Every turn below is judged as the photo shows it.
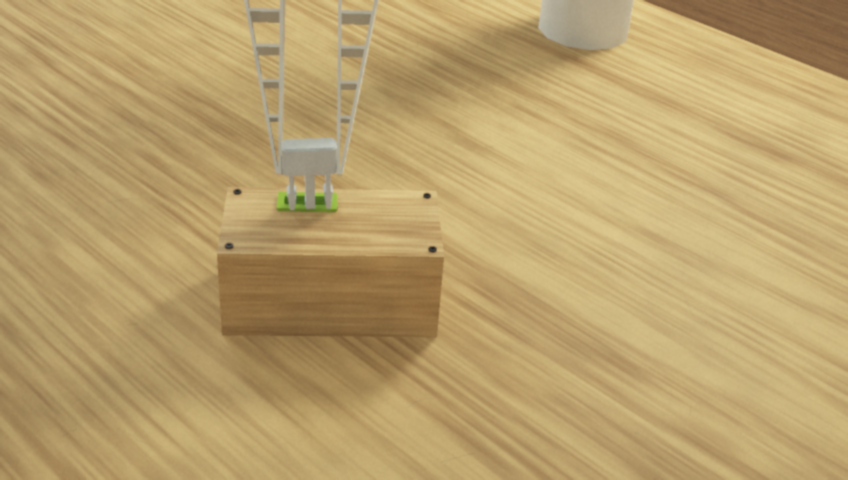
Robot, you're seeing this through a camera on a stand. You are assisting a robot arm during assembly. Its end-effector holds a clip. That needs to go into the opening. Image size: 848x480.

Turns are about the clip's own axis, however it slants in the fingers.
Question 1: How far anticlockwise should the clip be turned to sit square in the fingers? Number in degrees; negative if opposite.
-5
